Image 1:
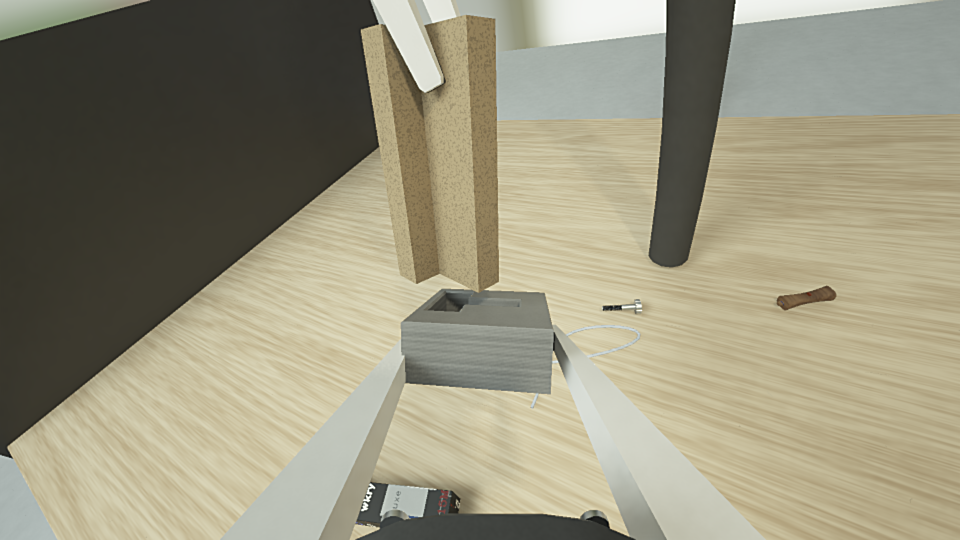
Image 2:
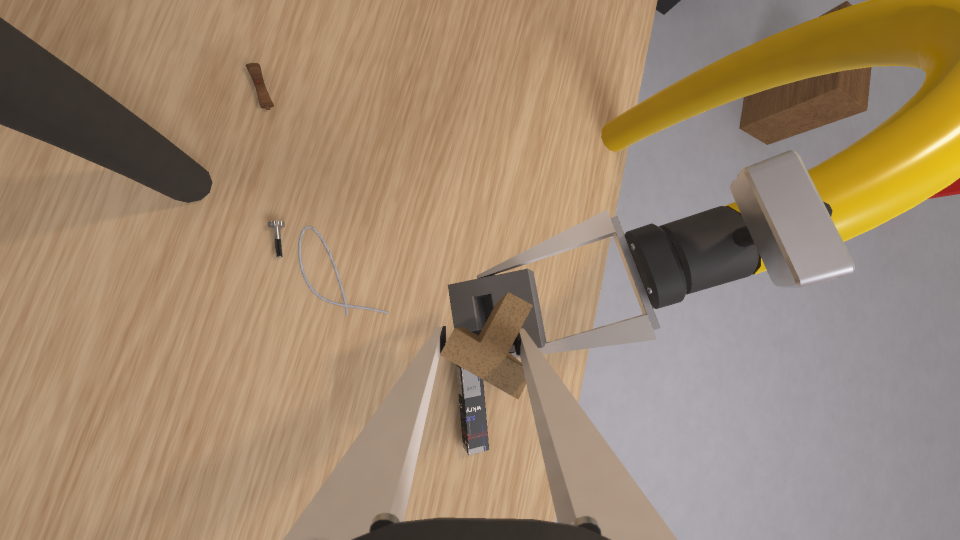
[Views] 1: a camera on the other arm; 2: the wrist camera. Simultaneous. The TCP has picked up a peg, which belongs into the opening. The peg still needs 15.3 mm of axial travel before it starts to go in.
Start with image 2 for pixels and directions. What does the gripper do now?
Tilt the peg's tail end 19° away from the camera, pivoting on its tip. Turn it 38° counterclockwise, as seen from its tail end. Shift the peg 0.9 cm up in the image and 0.7 cm away from the camera. Then slide it straight in.
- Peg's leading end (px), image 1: (458, 273)
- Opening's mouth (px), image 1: (477, 301)
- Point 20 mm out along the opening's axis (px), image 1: (478, 262)
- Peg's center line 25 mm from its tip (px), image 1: (455, 225)
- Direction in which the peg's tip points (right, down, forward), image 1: [0.04, 0.89, 0.46]
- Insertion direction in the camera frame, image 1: [-0.01, 0.99, 0.15]
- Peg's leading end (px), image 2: (490, 332)
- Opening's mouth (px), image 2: (485, 321)
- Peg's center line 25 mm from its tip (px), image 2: (492, 333)
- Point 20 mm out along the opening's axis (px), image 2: (478, 322)
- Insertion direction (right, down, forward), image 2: [0.31, 0.10, 0.95]
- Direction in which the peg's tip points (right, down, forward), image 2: [-0.01, 0.15, 0.99]
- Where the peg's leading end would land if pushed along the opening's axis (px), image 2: (496, 330)
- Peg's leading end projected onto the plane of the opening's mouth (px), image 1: (458, 303)
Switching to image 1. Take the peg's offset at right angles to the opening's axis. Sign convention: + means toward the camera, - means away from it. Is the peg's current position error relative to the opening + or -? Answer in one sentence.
The error is +.
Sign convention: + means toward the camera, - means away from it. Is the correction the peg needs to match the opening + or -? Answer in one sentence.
The correction is -.
